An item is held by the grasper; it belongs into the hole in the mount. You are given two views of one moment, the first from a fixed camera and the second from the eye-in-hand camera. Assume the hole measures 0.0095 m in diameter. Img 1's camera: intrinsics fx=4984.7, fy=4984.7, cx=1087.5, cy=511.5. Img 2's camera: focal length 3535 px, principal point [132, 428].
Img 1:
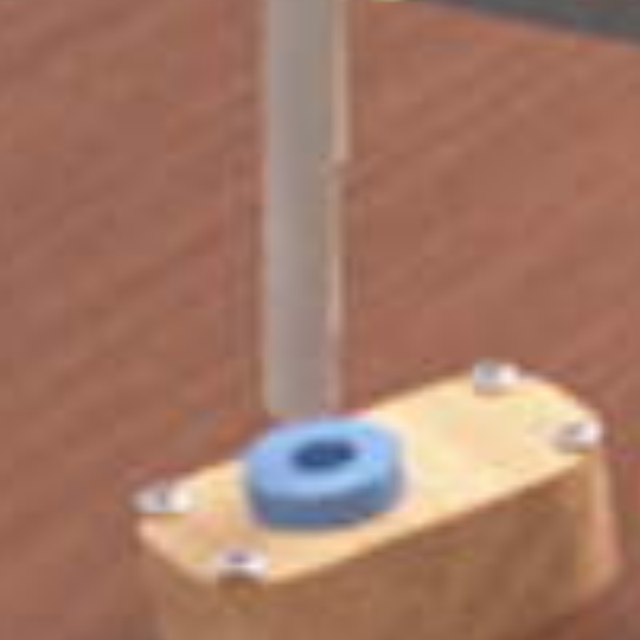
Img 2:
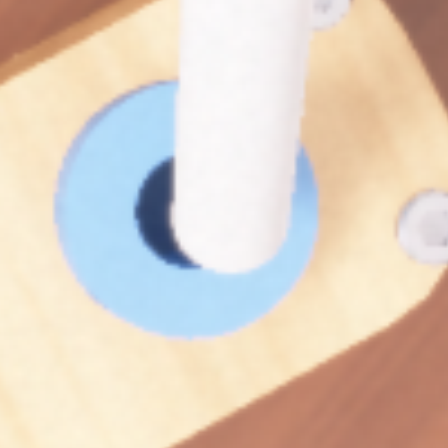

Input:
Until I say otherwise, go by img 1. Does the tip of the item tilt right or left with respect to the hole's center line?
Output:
Left
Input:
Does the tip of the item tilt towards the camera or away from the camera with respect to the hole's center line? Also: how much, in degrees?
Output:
28° away
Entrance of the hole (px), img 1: [321, 456]
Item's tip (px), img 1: [300, 396]
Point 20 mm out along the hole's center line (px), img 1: [298, 319]
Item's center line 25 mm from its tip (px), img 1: [301, 280]
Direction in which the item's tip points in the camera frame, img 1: [-0.13, 0.56, 0.81]
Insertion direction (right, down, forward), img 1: [0.08, 0.87, 0.49]
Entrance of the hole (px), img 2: [192, 210]
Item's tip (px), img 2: [230, 219]
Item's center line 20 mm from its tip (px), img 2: [239, 108]
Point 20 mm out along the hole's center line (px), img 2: [241, 225]
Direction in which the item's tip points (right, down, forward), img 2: [-0.01, 0.35, 0.94]
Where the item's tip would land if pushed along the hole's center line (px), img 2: [209, 212]
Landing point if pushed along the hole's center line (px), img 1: [311, 456]
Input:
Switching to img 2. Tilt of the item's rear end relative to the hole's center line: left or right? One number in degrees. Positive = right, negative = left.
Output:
-8
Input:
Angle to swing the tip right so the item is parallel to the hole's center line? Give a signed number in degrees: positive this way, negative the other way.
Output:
-8
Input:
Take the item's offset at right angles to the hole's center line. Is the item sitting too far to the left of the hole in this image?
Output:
No
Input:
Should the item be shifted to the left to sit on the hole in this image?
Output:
Yes
